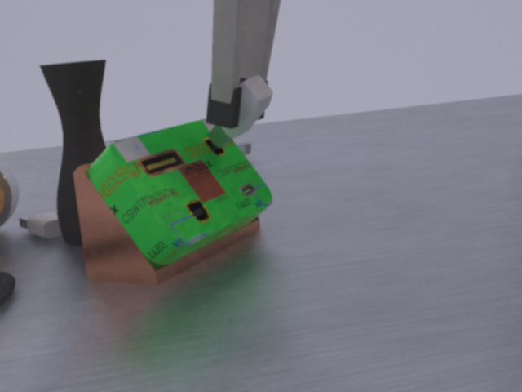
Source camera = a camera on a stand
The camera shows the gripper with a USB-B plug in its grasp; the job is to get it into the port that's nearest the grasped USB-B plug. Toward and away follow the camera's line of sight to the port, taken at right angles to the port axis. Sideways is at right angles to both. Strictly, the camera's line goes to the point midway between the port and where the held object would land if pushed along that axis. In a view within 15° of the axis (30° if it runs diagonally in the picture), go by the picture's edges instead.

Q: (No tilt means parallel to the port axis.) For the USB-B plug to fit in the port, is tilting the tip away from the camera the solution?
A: No
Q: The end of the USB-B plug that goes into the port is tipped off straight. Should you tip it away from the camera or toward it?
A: toward
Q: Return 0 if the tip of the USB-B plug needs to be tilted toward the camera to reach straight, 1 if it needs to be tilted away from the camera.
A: 0
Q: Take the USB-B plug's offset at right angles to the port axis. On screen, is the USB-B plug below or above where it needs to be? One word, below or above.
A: above
